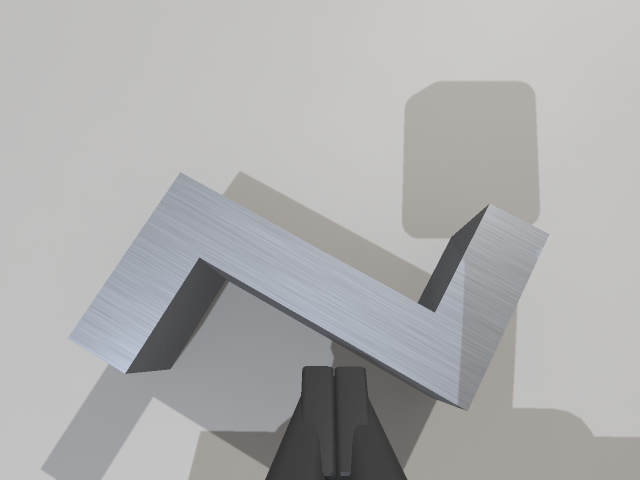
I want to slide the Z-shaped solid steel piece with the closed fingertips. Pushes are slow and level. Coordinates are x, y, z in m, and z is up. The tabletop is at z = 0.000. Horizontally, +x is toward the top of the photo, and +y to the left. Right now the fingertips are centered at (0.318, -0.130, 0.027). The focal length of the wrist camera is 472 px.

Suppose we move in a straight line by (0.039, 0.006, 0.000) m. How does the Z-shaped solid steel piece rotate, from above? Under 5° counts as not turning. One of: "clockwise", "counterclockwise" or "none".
counterclockwise
